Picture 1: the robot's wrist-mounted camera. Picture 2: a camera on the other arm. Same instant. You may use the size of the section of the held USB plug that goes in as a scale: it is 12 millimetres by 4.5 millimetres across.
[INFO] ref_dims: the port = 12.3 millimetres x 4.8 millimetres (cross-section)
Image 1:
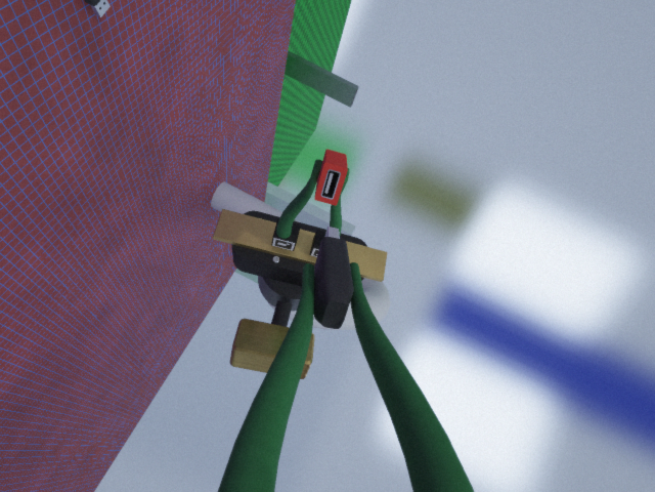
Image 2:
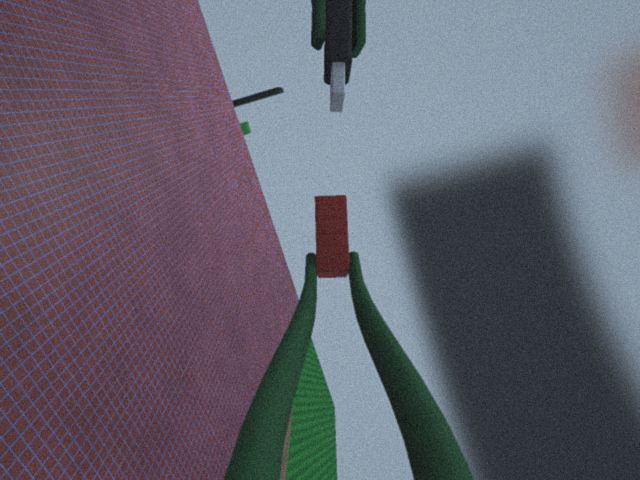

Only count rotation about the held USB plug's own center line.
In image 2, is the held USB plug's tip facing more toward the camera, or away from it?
toward

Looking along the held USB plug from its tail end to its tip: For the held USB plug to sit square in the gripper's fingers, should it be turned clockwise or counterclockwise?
counterclockwise
